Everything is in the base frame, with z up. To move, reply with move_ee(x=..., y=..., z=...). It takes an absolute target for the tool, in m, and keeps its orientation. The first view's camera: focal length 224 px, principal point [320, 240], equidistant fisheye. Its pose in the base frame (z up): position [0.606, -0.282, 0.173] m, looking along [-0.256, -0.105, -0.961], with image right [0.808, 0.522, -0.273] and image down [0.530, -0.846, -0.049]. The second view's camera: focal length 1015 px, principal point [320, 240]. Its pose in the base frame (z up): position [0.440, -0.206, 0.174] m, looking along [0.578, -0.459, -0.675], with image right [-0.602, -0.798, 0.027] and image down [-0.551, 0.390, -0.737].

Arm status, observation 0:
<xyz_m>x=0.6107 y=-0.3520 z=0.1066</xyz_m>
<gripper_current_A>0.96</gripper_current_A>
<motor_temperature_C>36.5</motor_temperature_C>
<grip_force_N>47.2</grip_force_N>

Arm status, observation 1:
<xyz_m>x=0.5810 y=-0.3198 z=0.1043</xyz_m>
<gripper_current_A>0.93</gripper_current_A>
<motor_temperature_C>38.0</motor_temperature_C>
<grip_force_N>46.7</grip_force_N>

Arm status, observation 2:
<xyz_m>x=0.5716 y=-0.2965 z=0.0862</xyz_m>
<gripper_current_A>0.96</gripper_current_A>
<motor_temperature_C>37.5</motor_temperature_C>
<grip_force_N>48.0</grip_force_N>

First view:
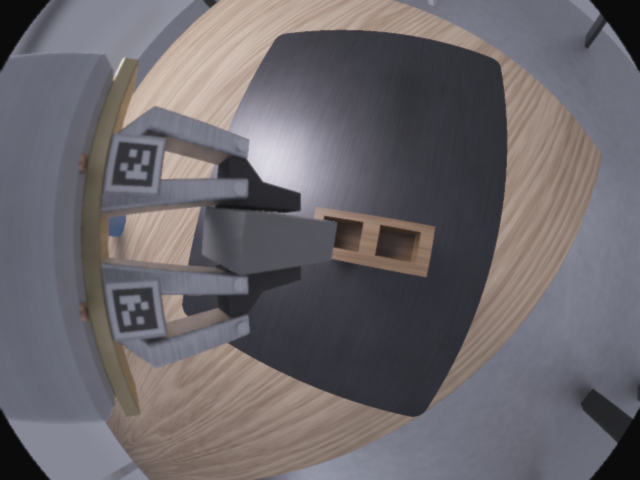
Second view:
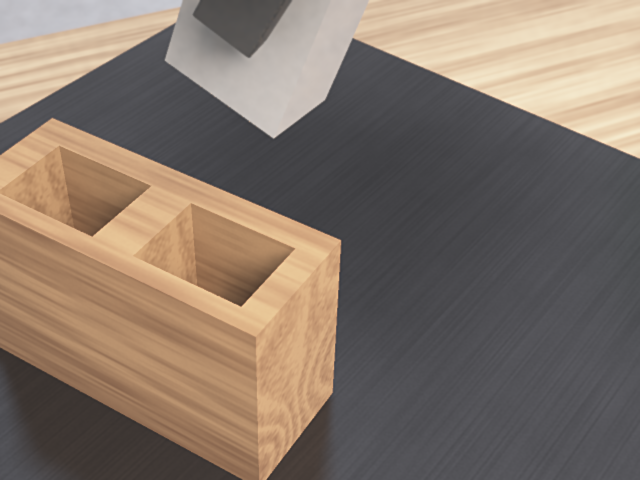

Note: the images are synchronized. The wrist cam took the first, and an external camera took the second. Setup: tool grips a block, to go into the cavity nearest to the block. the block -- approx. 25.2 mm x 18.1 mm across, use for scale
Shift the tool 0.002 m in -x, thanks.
move_ee(x=0.5696, y=-0.2965, z=0.0862)

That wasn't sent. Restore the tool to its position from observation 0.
move_ee(x=0.6107, y=-0.3520, z=0.1066)

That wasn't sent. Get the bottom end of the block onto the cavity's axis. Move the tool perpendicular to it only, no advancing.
move_ee(x=0.5744, y=-0.2892, z=0.0862)
